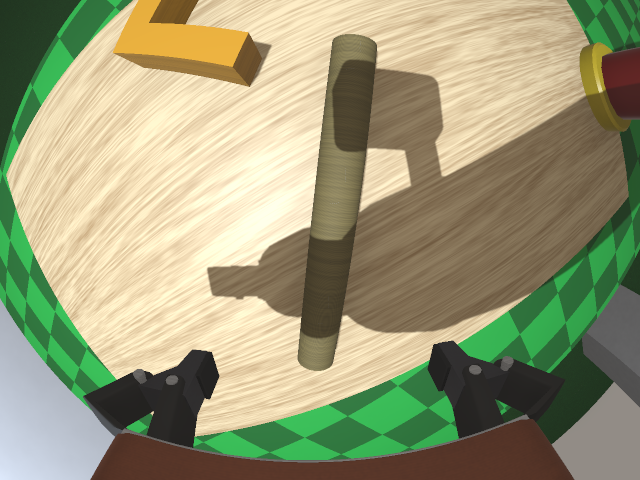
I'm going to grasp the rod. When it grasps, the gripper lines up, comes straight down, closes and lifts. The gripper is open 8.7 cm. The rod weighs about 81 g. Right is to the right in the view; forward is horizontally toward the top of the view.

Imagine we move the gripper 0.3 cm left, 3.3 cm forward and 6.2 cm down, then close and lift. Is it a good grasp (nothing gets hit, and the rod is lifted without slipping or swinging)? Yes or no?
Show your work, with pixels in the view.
Open fingertips: (237, 242) and (391, 237)
Their height above the table: 1.1 cm
Way in: clear.
The fingers overlap it by 1.4 cm from their tips.
Width at the pads: 2.6 cm
Once gripped, the pads press on it about 5° from head-on.
Weight: about 81 g
Center of mass: (334, 216), 1.3 cm horizontally from the middle of where it's gripped
The pads can hold that.
Answer: Yes
